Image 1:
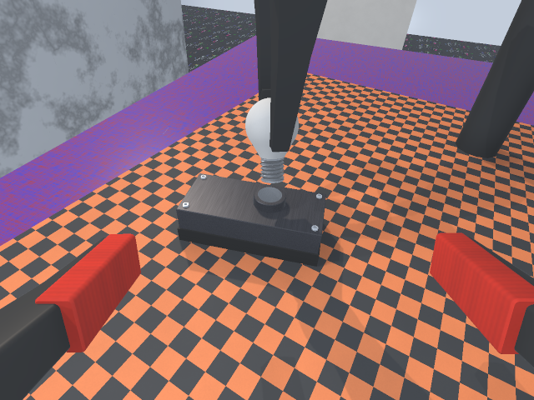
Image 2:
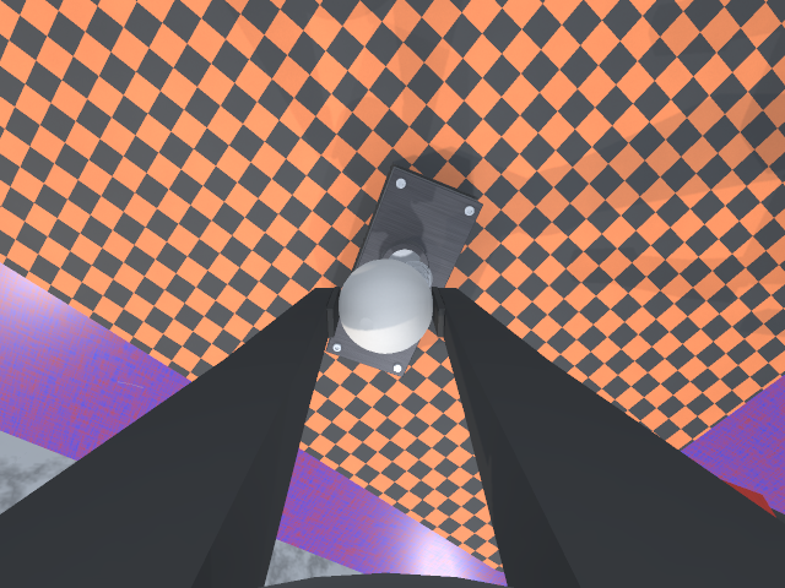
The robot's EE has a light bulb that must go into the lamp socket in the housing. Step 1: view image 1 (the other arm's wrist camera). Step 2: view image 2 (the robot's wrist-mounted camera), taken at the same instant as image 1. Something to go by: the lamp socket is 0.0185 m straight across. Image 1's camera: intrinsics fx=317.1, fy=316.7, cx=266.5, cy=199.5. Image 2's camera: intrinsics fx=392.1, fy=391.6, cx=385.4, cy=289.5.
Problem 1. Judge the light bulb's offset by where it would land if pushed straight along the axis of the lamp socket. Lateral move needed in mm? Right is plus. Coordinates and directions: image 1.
-1.2 mm
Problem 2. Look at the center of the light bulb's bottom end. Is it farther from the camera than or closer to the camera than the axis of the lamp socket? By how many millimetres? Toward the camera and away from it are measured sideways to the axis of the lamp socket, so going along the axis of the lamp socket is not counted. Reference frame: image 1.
Closer, 4.3 mm
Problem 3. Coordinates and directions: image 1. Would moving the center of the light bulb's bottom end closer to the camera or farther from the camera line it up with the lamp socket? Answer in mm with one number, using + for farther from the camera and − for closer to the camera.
+4.3
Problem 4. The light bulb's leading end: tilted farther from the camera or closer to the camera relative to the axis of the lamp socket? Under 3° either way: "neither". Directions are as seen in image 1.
Closer
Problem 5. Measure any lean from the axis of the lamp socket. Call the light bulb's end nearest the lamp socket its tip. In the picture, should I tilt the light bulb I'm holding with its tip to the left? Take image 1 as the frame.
Yes
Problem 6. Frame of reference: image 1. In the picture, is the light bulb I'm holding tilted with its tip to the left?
No
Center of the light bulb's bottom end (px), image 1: [272, 180]
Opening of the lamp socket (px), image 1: [269, 194]
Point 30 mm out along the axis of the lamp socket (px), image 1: [272, 161]
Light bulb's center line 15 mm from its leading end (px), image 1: [272, 159]
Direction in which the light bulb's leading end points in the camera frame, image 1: [0.01, 0.95, 0.33]
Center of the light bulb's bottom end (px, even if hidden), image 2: [415, 277]
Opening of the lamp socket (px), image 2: [404, 267]
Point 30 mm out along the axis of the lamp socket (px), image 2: [407, 286]
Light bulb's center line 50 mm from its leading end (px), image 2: [373, 317]
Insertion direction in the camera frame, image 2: [0.00, -0.34, 0.94]
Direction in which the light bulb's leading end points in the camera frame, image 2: [0.36, -0.32, 0.87]
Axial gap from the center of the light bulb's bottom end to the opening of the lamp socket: 16.8 mm
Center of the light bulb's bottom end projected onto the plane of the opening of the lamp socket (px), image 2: [413, 266]
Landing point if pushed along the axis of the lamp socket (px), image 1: [271, 198]
